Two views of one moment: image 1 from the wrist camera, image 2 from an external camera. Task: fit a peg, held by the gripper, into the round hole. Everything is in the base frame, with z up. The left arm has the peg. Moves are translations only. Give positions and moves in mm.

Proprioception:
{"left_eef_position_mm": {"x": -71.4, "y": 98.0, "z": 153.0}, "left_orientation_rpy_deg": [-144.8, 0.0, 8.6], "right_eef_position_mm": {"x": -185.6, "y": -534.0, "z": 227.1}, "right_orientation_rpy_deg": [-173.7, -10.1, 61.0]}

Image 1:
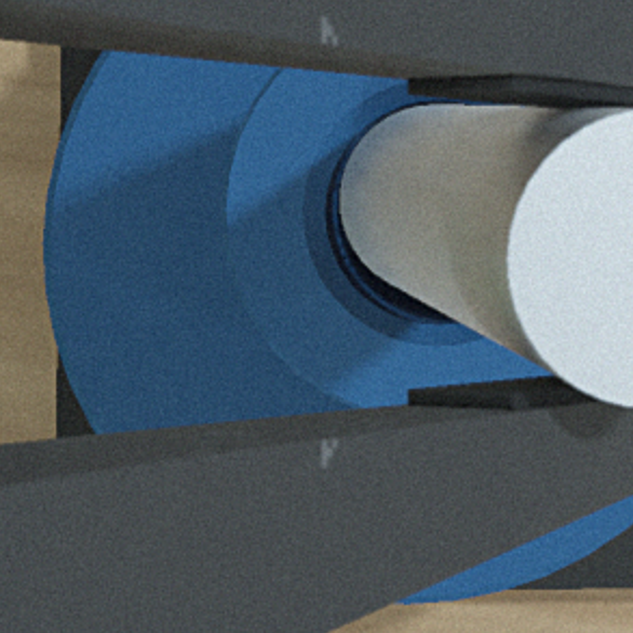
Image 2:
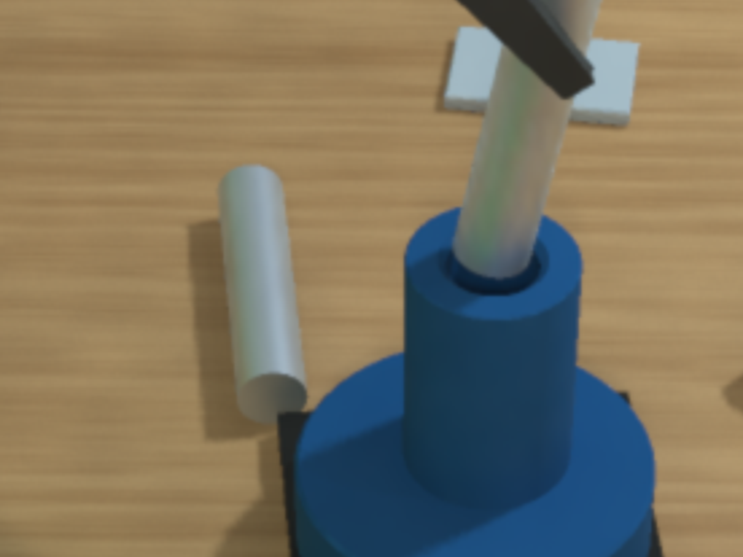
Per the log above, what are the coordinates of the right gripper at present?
{"x": -185.6, "y": -534.0, "z": 227.1}
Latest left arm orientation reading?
[-144.8, 0.0, 8.6]
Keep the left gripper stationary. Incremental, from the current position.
{"x": 0.0, "y": 0.0, "z": 0.0}
